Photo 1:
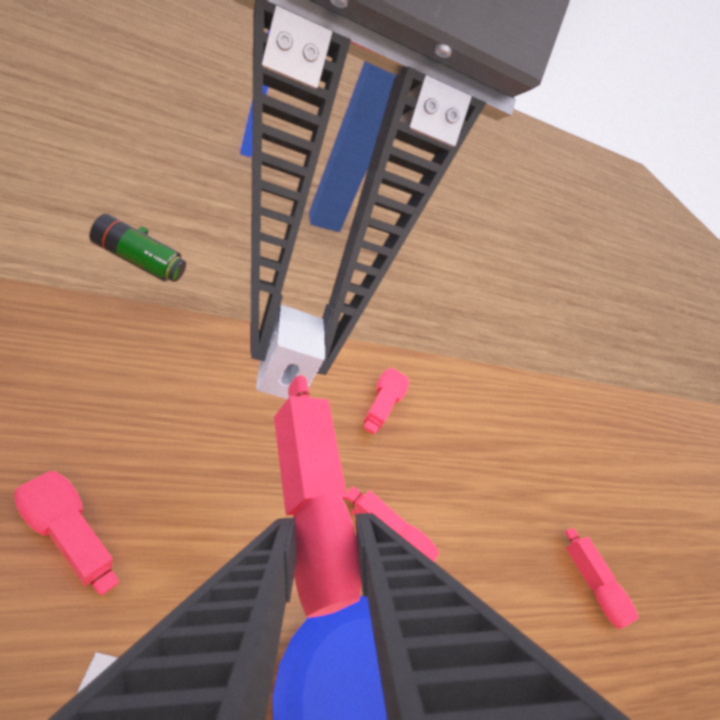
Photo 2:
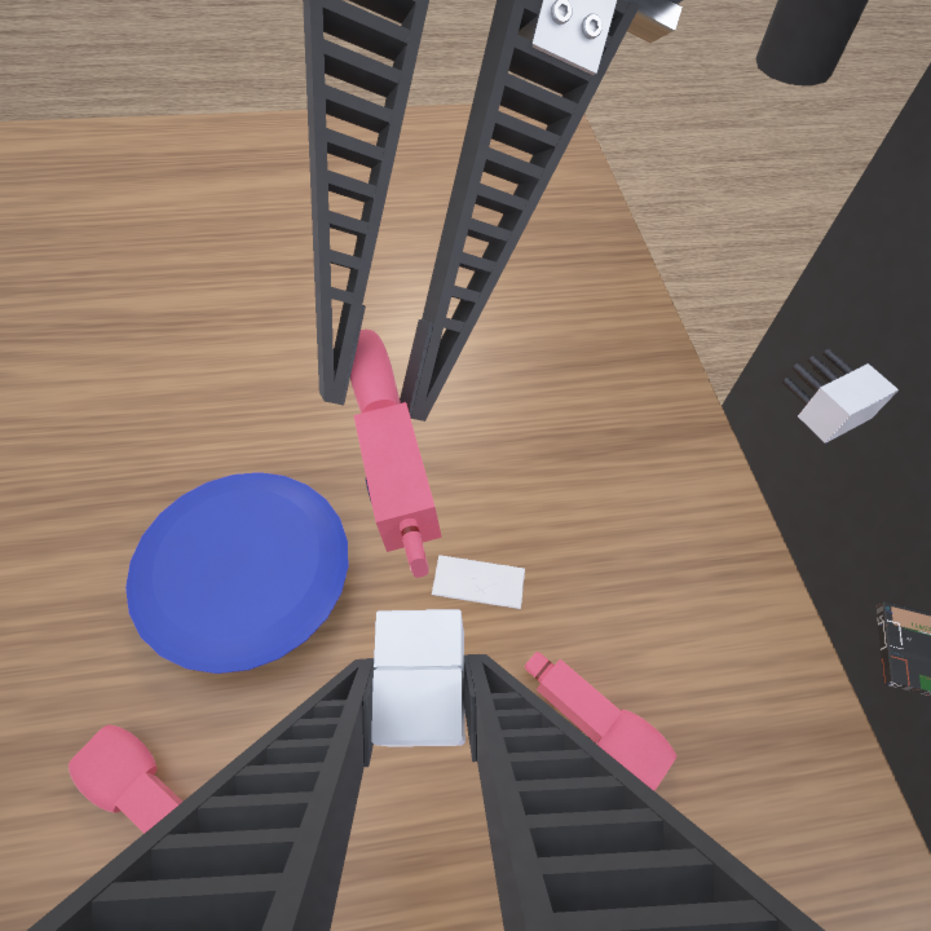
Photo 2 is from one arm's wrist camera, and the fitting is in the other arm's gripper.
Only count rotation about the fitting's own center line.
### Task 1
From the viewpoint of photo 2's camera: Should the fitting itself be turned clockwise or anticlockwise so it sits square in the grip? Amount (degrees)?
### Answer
Clockwise, 28 degrees
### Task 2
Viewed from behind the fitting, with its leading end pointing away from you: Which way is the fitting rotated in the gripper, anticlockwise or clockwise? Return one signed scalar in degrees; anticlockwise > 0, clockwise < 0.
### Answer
-28
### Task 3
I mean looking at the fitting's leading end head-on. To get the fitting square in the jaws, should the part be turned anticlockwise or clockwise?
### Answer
Clockwise
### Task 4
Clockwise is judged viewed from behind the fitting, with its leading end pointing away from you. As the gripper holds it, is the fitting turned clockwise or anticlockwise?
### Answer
Clockwise
